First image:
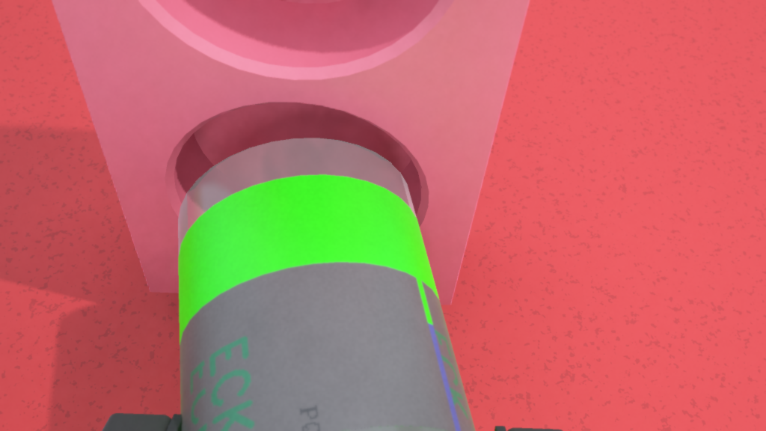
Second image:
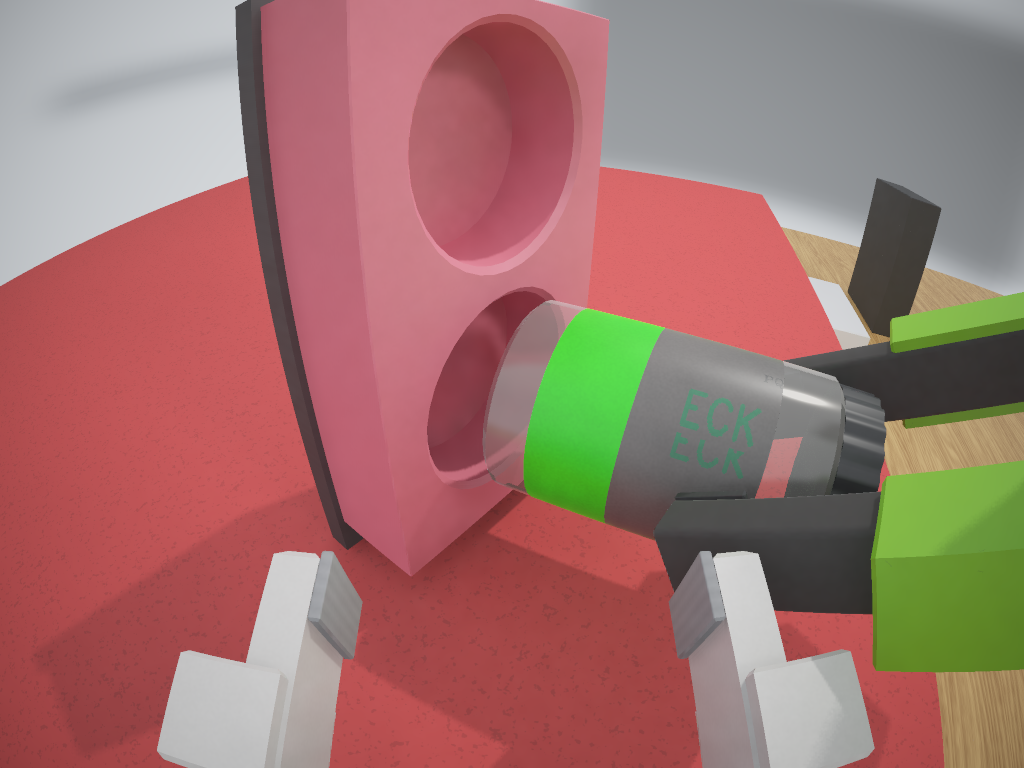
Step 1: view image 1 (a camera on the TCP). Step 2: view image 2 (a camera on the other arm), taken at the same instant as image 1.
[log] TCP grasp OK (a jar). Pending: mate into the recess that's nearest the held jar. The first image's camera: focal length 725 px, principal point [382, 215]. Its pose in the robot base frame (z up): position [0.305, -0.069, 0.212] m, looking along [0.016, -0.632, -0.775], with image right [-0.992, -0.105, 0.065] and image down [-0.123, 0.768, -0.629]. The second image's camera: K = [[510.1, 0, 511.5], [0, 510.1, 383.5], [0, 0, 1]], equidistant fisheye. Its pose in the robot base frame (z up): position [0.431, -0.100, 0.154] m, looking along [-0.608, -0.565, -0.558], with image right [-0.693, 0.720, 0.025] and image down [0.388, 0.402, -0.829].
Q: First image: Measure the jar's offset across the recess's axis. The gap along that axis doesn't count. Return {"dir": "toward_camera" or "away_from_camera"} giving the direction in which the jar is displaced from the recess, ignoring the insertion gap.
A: {"dir": "toward_camera"}

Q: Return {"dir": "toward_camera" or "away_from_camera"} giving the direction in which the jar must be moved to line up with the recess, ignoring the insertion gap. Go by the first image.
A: {"dir": "away_from_camera"}

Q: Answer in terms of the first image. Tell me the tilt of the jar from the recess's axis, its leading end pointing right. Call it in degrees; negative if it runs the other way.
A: -11

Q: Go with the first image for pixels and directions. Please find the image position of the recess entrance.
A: [298, 199]

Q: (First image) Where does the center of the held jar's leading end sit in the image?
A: [296, 214]

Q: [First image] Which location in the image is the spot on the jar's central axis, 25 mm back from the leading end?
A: [308, 293]

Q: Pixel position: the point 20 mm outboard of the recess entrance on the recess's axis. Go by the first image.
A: [292, 258]

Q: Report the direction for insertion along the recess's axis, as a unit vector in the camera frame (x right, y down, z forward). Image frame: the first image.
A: [0.01, -0.78, 0.63]

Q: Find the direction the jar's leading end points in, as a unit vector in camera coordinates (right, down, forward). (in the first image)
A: [-0.19, -0.77, 0.61]

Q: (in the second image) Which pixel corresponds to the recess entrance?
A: [505, 392]

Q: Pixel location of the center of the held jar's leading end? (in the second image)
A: [526, 392]

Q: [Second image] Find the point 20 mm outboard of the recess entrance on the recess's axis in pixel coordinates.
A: [555, 416]

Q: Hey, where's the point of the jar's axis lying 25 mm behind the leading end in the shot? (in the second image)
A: [600, 414]

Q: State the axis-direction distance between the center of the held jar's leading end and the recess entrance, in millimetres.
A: 8

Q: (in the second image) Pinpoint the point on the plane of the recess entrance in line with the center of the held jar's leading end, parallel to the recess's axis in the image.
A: [506, 382]

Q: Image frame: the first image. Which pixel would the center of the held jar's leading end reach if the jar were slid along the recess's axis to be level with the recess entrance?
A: [299, 191]
